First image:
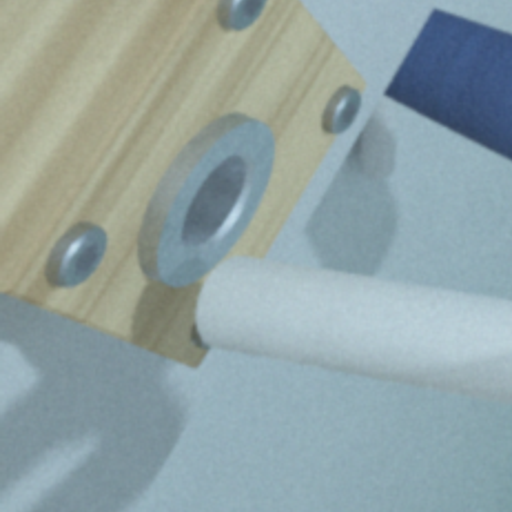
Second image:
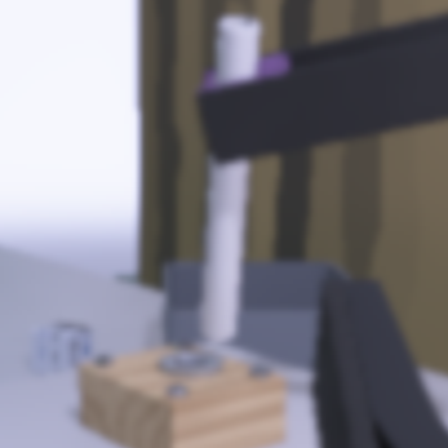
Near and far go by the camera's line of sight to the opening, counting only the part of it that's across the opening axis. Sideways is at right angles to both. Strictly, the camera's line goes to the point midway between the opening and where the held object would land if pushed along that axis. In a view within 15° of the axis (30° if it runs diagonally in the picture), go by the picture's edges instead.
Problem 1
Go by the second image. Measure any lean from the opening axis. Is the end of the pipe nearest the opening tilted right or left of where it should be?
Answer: left
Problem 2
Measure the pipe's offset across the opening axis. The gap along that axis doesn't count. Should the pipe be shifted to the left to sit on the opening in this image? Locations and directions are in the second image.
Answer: Yes
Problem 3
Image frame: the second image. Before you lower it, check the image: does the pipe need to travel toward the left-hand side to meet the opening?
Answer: Yes
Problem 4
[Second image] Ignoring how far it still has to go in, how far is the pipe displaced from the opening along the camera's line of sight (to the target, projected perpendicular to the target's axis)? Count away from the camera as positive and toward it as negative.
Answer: +4.3 mm
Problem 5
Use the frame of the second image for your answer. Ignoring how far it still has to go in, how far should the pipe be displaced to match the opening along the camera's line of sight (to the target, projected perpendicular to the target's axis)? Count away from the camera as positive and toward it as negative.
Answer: -4.3 mm
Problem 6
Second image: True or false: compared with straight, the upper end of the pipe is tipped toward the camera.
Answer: True
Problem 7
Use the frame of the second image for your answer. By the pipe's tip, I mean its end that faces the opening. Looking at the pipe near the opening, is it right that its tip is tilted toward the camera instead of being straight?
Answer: No
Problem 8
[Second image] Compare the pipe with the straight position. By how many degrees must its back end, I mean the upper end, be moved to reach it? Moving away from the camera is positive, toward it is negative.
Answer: +21°
